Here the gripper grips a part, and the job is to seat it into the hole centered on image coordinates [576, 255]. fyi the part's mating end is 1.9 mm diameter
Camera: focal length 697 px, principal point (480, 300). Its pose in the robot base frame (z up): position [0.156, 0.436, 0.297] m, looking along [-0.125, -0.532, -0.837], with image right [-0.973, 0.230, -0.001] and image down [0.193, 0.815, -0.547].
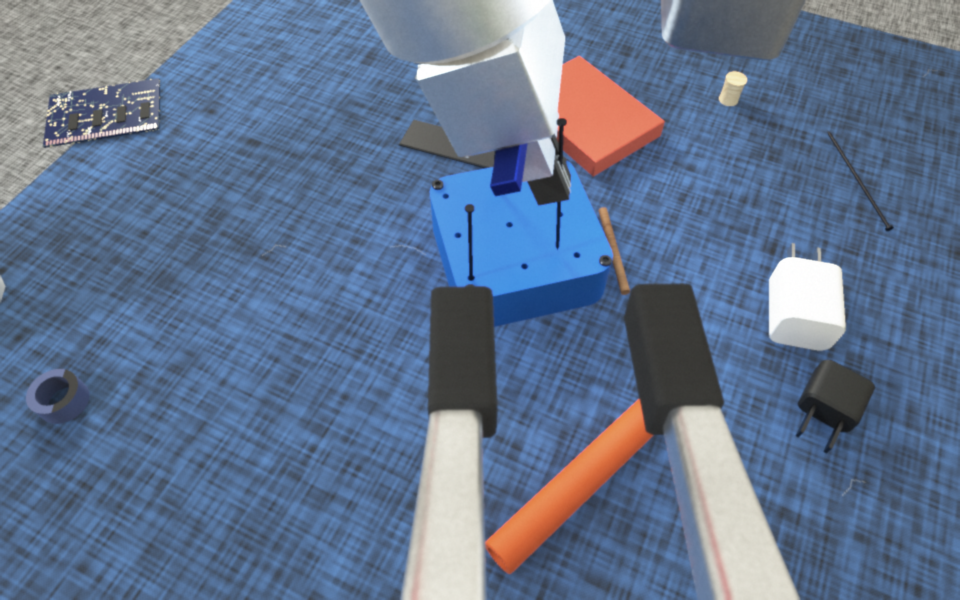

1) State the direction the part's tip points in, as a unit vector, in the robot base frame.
[-0.05, 0.08, -1.00]

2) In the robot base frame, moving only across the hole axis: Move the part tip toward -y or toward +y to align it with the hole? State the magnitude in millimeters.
3.5 mm +y

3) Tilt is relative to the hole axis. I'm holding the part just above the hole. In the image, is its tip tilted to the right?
Yes

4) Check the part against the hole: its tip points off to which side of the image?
Right

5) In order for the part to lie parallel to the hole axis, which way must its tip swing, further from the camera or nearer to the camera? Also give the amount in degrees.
3° further

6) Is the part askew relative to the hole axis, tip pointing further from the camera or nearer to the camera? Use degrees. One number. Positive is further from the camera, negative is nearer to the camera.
-3

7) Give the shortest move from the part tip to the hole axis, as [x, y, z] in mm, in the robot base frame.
[-9.0, 3.5, 0.0]

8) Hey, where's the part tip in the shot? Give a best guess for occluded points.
(557, 250)

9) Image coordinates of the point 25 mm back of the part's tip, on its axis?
(558, 213)

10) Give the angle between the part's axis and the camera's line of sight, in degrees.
41

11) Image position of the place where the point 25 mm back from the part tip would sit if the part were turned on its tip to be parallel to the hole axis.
(562, 216)

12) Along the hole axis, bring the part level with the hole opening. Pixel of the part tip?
(557, 252)
